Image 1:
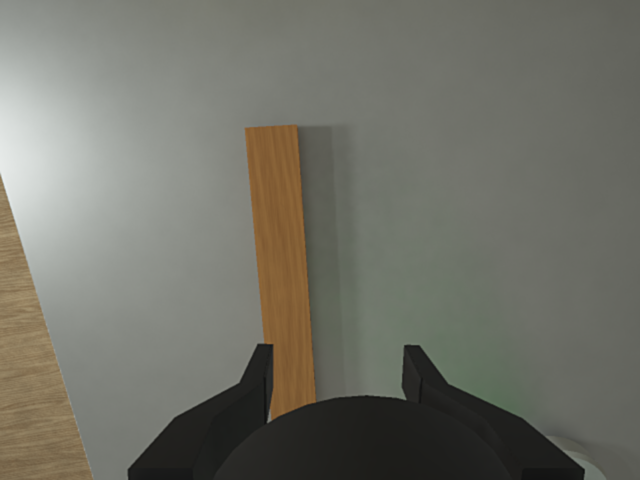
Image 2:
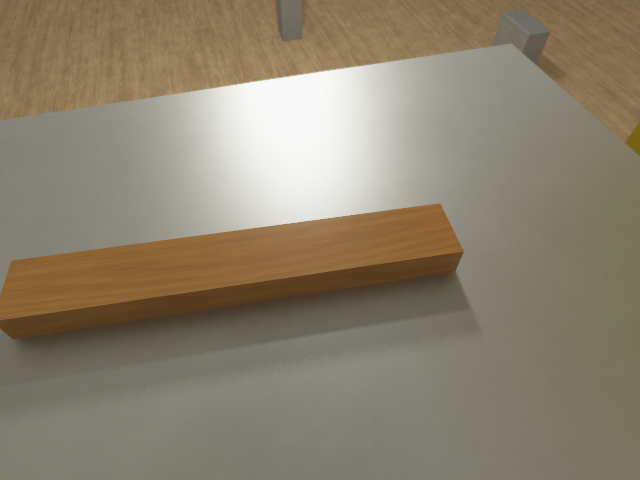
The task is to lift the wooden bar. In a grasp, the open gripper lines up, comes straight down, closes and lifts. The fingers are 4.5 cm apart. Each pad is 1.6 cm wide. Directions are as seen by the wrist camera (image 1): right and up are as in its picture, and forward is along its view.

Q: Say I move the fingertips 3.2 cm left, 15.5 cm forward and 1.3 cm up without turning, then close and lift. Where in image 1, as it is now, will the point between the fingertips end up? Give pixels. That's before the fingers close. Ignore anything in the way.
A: (283, 283)

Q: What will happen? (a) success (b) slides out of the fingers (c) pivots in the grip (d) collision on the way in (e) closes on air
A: a

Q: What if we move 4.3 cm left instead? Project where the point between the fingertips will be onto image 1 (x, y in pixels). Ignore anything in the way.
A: (214, 365)

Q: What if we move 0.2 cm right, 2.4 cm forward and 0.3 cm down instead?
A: (340, 355)
